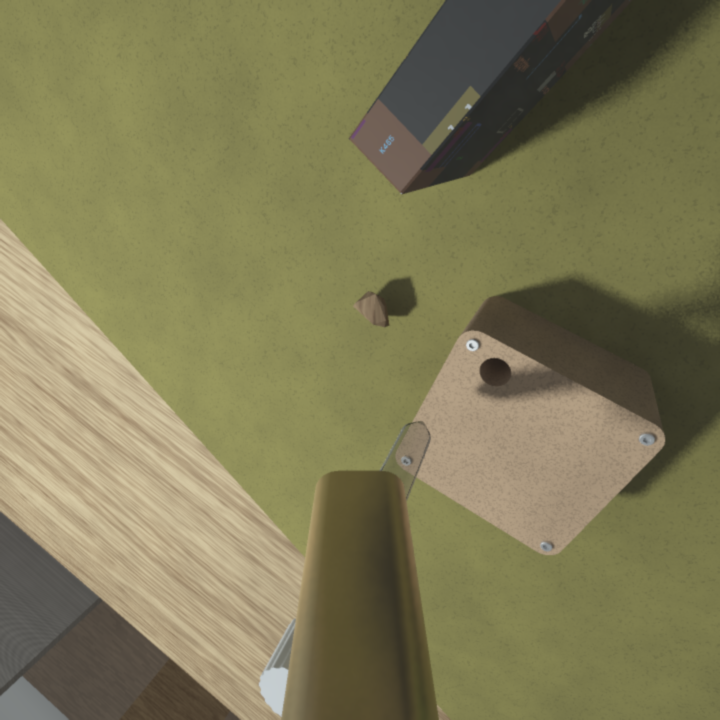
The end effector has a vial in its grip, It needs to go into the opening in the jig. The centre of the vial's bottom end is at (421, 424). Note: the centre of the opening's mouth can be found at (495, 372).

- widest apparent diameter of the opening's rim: 32 px
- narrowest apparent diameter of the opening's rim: 28 px
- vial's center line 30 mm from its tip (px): (399, 471)
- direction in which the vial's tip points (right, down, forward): [0.32, -0.32, 0.89]
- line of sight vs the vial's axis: 29°
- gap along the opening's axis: 22.1 mm
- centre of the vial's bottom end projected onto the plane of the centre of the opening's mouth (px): (438, 395)
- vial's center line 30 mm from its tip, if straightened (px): (389, 476)
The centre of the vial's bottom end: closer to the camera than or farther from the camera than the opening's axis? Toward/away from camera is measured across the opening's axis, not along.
farther
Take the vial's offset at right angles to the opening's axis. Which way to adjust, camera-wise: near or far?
Near.
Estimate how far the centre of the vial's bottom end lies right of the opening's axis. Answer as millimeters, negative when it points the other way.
-13.9
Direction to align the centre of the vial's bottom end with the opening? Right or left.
right
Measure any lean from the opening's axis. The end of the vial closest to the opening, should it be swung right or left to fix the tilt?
It should be swung right.
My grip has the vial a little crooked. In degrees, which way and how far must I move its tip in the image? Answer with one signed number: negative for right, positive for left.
-4°
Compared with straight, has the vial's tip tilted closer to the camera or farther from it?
Farther from the camera.
